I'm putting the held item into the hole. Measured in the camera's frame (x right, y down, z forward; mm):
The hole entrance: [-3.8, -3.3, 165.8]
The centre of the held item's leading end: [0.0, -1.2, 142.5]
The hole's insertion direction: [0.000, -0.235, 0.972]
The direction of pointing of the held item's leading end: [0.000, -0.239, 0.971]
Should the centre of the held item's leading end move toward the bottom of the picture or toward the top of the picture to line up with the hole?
Down
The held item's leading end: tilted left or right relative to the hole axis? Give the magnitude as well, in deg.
0.0°
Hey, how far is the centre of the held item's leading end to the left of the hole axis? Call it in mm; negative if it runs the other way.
-4
